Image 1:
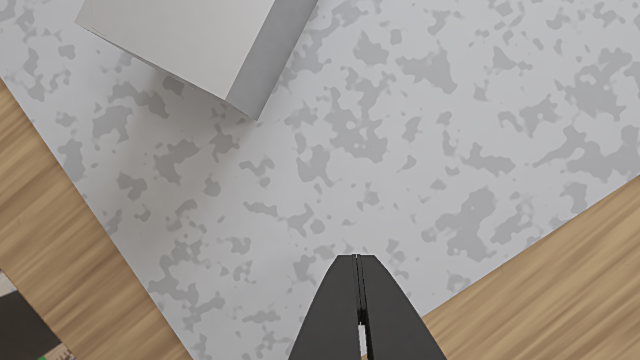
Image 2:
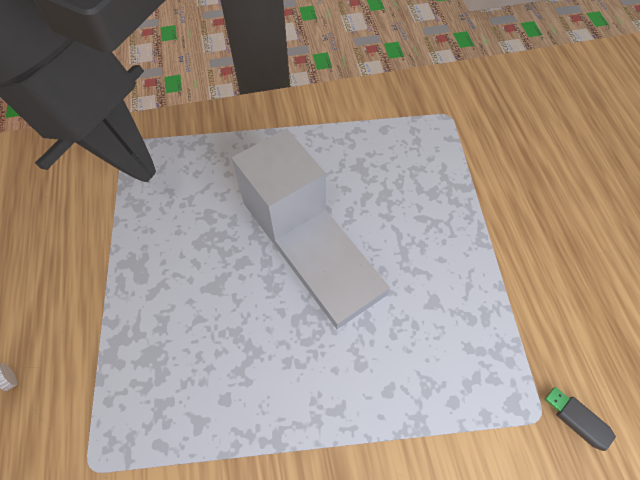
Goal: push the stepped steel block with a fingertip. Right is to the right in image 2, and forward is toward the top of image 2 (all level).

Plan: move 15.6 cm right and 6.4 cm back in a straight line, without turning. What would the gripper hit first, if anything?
The stepped steel block
